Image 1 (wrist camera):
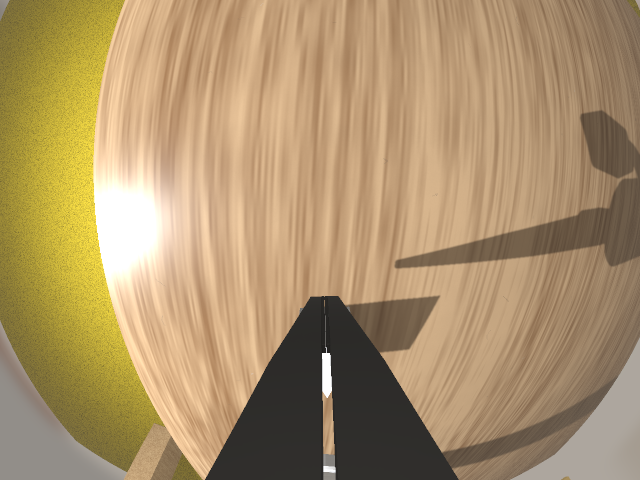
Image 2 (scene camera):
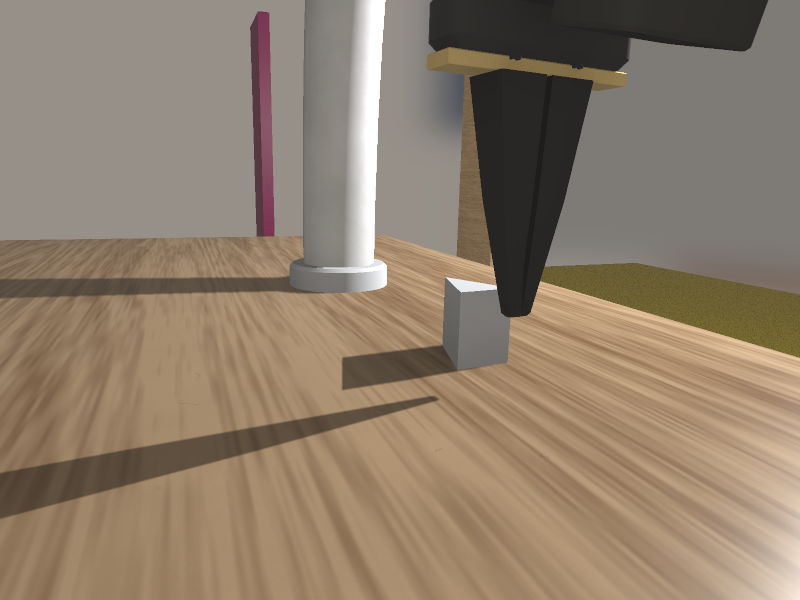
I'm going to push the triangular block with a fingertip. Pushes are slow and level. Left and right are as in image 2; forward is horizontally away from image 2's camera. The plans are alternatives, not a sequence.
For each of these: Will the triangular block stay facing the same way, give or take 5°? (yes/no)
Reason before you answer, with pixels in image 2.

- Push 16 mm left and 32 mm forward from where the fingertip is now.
Center of mass: (470, 322)
Path: (515, 315) to (473, 301)
The line of the push goes through the center of mass.
That leaves almost no lever to turn it.
Answer: yes

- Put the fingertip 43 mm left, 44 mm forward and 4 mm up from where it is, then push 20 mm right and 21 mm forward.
Center of mass: (470, 322)
Path: (422, 288) to (454, 282)
Looking along the push, its line passes 26 mm left of the center of mass.
Pushing on the left turns it clockwise.
Answer: no

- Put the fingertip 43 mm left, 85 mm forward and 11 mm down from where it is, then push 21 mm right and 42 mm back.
Center of mass: (470, 322)
Path: (419, 299) to (459, 315)
The line of the push goes through the center of mass.
That leaves almost no lever to turn it.
Answer: yes

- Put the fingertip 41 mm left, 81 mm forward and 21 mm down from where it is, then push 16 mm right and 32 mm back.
Center of mass: (470, 322)
Path: (422, 316) to (451, 330)
The line of the push goes through the center of mass.
That leaves almost no lever to turn it.
Answer: yes

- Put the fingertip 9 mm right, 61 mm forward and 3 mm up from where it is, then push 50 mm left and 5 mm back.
Center of mass: (470, 322)
Path: (510, 286) to (425, 285)
Looking along the push, its line passes 24 mm right of the center of mass.
Pushing on the right turns it counterclockwise.
Answer: no

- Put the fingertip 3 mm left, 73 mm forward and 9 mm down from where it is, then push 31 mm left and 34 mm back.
Center of mass: (470, 322)
Path: (485, 301) to (438, 313)
Looking along the push, its line passes 16 mm right of the center of mass.
Pushing on the right turns it counterclockwise.
Answer: no
